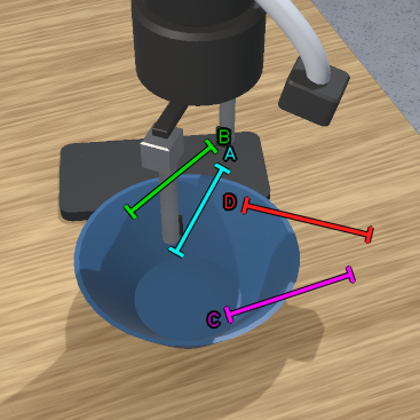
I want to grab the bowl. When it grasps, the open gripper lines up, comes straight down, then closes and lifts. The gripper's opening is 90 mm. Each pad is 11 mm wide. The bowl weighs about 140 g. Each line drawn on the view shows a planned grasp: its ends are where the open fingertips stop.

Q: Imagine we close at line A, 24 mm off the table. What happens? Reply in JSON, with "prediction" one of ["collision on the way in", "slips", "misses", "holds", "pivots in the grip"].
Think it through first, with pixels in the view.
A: Open fingertips: (176, 252) and (222, 168)
Way in: clear.
The fingers overlap it by 27 mm from their tips.
Width at the pads: 22 mm
Once gripped, the pads press on it about 20° from head-on.
Weight: about 140 g
Center of mass: (187, 280), 63 mm horizontally from the middle of where it's gripped
That's more twist than the pads can resist.
Answer: {"prediction": "pivots in the grip"}
